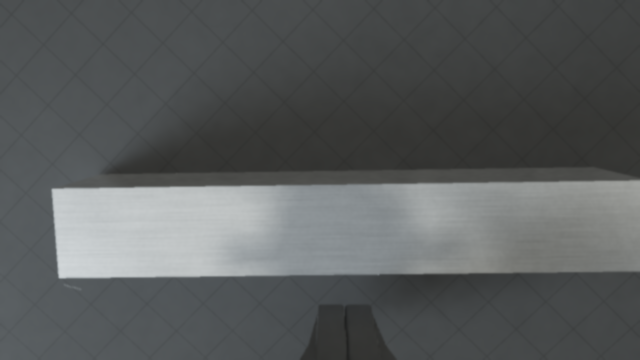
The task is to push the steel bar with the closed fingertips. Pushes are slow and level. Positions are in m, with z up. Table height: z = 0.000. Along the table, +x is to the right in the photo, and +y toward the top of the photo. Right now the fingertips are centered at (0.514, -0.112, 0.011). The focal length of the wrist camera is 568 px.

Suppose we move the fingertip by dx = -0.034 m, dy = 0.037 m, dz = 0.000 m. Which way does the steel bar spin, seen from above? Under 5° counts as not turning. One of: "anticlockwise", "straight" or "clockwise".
clockwise

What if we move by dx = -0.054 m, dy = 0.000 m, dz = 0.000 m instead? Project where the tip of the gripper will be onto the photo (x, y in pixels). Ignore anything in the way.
(149, 325)

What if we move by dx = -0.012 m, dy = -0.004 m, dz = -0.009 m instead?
(301, 329)

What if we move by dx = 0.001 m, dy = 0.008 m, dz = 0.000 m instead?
(350, 299)
